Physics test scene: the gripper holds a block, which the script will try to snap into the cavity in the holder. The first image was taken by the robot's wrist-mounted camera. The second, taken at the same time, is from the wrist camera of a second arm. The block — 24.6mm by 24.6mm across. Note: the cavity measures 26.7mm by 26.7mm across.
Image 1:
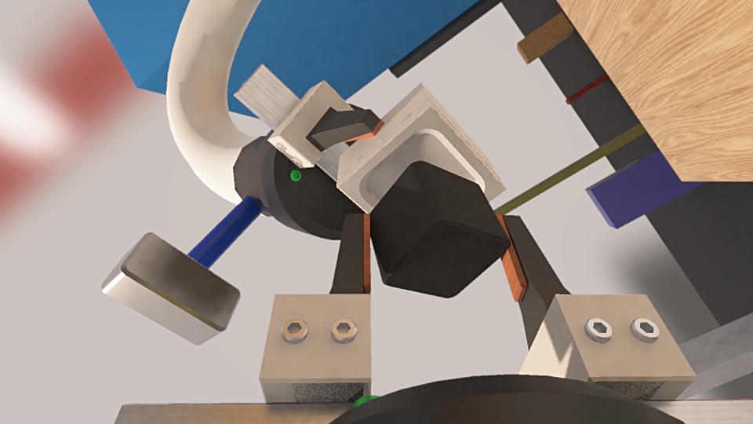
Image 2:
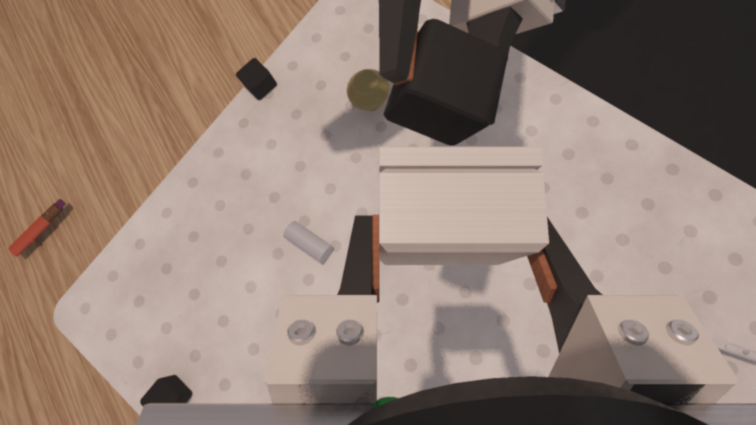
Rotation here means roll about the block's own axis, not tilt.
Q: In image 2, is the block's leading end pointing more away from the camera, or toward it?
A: Toward

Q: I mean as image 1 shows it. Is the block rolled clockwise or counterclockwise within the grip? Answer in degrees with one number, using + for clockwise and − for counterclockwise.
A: 32.0
